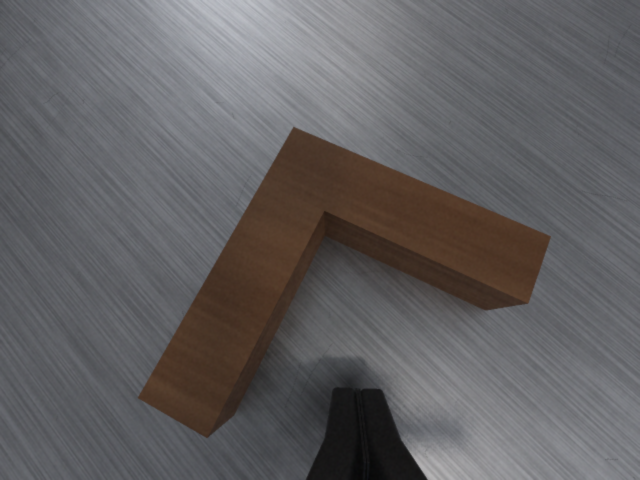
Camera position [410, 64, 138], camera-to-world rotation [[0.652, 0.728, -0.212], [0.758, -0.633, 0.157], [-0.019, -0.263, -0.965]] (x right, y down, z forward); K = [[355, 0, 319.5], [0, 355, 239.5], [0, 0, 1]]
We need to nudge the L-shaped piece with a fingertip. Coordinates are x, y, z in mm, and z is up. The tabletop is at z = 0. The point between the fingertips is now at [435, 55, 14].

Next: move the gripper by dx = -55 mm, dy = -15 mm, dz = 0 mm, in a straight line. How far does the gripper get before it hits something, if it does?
About 27 mm

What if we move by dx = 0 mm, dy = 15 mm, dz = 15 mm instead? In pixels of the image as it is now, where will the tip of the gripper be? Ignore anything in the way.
[399, 393]
